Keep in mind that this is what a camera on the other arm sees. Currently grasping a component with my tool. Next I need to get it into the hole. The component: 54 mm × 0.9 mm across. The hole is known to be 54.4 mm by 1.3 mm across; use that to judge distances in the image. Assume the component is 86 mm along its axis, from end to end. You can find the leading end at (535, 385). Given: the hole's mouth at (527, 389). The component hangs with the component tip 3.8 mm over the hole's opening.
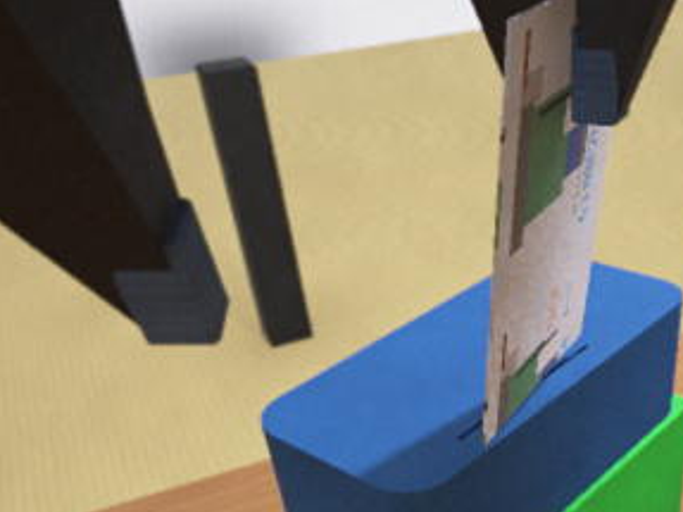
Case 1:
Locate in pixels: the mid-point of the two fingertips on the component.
(570, 116)
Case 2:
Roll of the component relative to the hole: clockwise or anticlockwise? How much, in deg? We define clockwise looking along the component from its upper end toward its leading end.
Anticlockwise, 10.9 degrees
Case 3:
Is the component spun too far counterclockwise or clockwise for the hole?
Counterclockwise
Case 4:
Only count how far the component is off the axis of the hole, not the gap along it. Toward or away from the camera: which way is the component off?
Toward the camera
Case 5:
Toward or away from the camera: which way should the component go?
Away from the camera
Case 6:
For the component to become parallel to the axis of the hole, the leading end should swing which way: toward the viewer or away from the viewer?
Toward
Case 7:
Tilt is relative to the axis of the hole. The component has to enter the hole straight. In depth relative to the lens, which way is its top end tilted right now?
Toward the lens
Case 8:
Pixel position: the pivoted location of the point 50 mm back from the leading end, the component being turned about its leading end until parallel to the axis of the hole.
(530, 178)
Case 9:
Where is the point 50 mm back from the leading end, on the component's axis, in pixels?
(557, 186)
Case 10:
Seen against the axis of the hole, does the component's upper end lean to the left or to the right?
Right
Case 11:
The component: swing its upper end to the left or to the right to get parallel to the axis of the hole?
Left
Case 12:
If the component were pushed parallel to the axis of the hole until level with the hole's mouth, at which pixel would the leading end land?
(535, 398)
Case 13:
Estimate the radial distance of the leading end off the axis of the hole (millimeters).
5 mm
